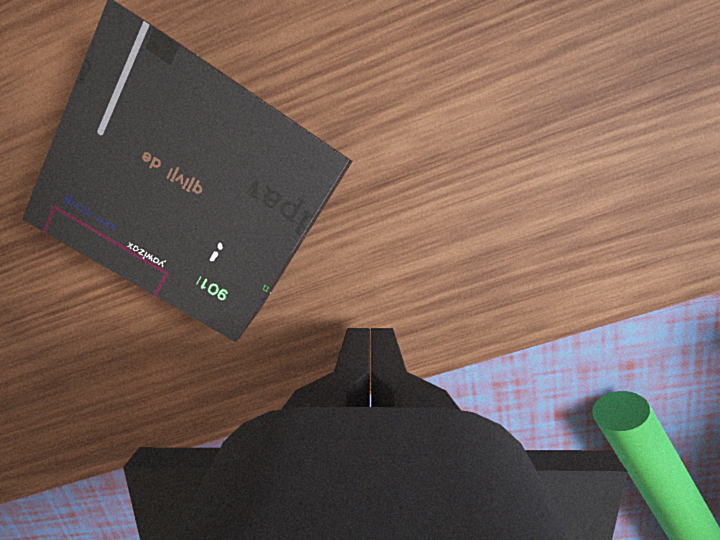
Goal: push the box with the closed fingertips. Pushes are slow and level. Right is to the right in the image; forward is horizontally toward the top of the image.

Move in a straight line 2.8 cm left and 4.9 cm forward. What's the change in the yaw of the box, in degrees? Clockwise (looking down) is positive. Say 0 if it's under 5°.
-19

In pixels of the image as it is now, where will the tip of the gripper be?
(279, 213)
